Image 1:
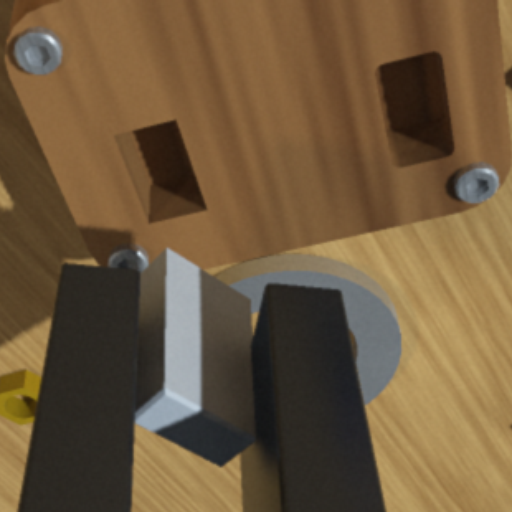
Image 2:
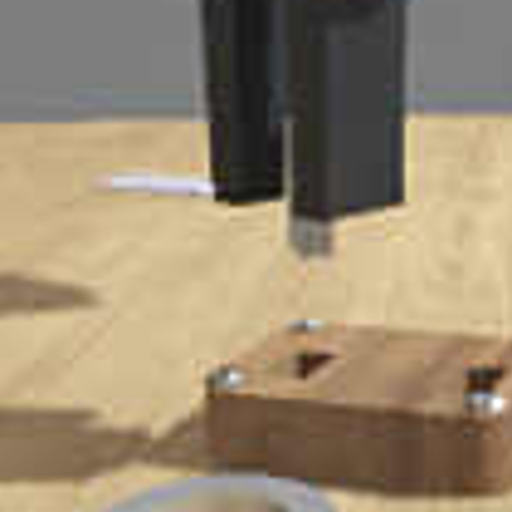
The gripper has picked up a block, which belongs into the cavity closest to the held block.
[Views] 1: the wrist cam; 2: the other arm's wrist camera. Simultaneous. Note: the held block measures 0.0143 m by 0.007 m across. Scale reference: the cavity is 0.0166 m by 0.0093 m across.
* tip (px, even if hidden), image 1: [192, 287]
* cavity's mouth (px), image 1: [161, 173]
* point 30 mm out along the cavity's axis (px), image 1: [158, 313]
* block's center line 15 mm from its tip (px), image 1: [193, 367]
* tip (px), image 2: [310, 251]
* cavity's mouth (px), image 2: [301, 364]
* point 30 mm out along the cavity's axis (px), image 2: [296, 218]
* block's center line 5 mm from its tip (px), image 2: [310, 226]
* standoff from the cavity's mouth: 24 mm
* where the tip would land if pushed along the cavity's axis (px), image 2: [314, 369]
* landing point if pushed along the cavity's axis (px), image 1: [191, 179]
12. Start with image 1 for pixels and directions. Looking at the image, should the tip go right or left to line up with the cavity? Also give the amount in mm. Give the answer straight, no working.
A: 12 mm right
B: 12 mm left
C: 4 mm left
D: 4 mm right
C
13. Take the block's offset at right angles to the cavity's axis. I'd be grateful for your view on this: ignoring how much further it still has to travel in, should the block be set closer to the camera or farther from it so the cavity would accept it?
closer
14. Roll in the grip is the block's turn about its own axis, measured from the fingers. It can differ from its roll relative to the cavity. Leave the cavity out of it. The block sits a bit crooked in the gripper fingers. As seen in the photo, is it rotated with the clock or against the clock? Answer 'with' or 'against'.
with
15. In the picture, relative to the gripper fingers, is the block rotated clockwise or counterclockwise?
It's rotated clockwise.
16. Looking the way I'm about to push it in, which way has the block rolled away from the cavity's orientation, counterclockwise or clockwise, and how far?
Counterclockwise, 35°.
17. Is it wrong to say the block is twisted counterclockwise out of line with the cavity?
No
